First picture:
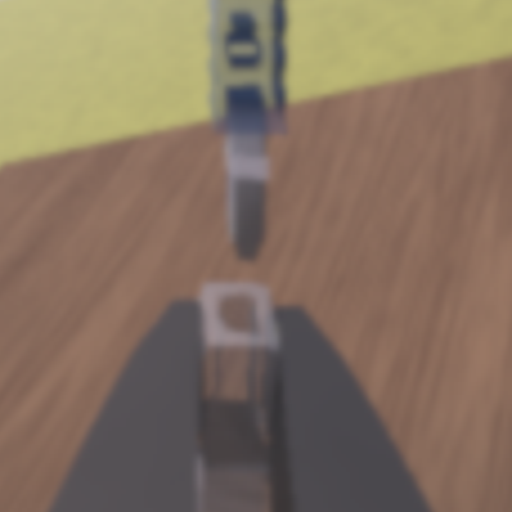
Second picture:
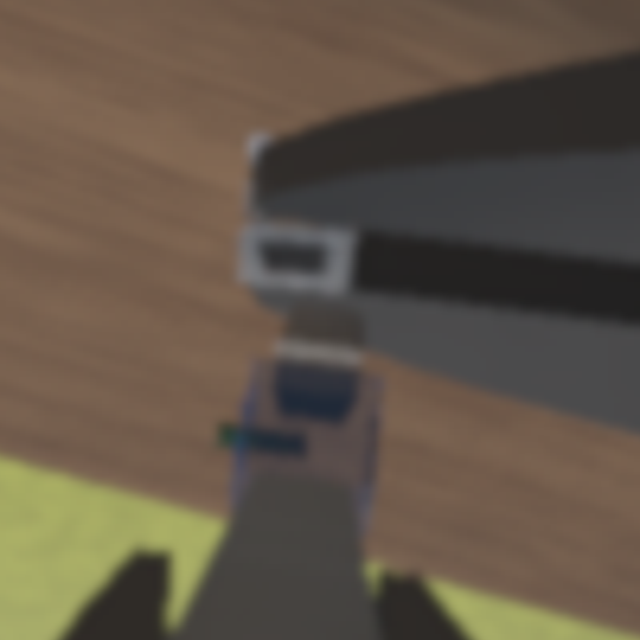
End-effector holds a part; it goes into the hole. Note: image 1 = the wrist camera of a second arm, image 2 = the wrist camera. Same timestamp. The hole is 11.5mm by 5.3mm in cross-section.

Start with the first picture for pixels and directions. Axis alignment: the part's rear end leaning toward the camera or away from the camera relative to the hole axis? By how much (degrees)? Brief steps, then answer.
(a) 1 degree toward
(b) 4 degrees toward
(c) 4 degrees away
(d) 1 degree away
If it were straight, the part would be seen about 61° from end-on
It's seen about 65° from end-on
Its rear end leans 65 - 61 = 4° away from the camera, so its tip points toward the camera
So: c
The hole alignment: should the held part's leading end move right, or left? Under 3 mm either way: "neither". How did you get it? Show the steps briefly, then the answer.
Tip at (245, 253), hole at (238, 311)
Gap along the axis ≈ 12.2 mm
Pushed straight in, it lands at (240, 329)
Its miss has a component of 2.8 px right
Scale that way ≈ 6.97 px/mm
Offset = 2.8 / 6.97 = 0.4 mm
So: neither
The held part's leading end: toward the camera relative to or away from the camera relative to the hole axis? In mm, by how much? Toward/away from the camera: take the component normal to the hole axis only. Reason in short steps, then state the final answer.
The first picture: tip at (245, 253), hole at (238, 311)
The second picture: tip at (327, 306), hole at (295, 258)
Let g be the gap along the axis, d the offset away from the first picture's camera, and s the offset to the right in the first picture
s ≈ 0.4 mm
In the first picture it looks 7.8 mm out along the axis: 0.85 g + 0.53 d = 7.8
In the second picture it looks 4.8 mm across the axis (right is positive): -0.99 d + 0.17 s = 4.8
Solving: g = 12.2 mm, d = -4.8 mm
So: 4.8 mm toward
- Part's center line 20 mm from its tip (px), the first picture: (245, 114)
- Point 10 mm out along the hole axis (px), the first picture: (242, 250)
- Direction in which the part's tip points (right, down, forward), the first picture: [0.02, 0.96, 0.27]
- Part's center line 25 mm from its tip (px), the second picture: (311, 417)
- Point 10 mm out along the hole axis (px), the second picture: (293, 294)
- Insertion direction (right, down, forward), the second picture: [0.12, -0.51, 0.85]
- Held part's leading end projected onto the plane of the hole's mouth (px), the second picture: (327, 262)
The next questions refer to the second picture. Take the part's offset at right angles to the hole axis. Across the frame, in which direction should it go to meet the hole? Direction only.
left
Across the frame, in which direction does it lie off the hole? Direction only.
right
